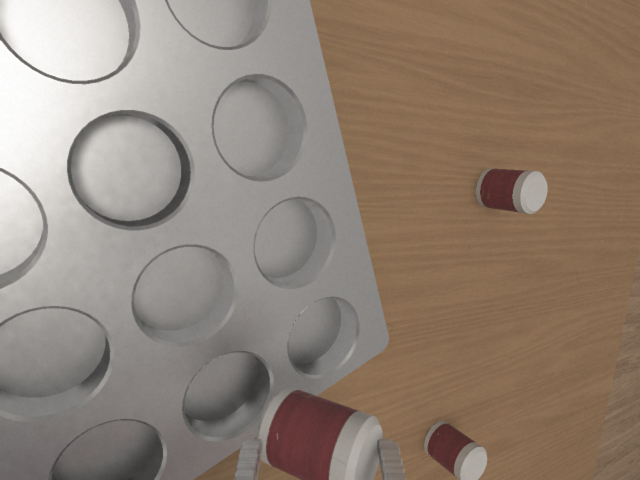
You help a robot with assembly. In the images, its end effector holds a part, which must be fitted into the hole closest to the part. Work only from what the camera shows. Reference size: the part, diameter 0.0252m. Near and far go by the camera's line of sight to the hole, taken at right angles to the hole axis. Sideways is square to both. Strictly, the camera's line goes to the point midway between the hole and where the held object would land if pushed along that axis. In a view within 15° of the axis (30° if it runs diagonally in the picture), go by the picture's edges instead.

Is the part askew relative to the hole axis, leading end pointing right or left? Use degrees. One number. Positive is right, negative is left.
-23
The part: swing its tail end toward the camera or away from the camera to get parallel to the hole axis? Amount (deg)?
15 deg toward
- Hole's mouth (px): (230, 396)
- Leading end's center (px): (276, 422)
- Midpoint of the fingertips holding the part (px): (319, 443)
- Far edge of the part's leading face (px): (284, 438)
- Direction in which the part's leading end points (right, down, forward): [-0.86, -0.13, 0.49]
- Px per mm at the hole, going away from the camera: 2.1
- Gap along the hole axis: 26.1 mm
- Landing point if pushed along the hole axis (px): (246, 387)
